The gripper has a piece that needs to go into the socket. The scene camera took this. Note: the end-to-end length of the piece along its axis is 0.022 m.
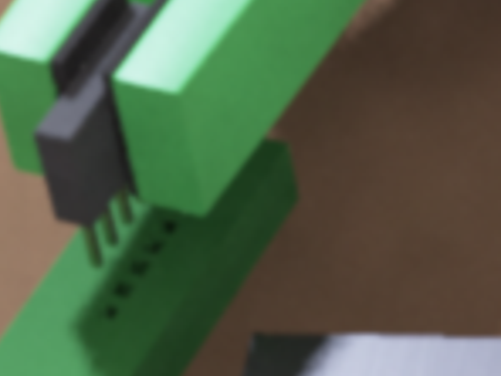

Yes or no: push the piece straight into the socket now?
Yes. It's lined up and straight, so guide it straight in.
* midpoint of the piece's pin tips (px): (135, 211)
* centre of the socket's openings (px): (145, 256)
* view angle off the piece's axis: 46 deg
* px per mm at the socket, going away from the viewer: 6.2
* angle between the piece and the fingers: 90 deg

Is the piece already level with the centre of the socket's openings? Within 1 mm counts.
no
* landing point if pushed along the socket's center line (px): (146, 257)
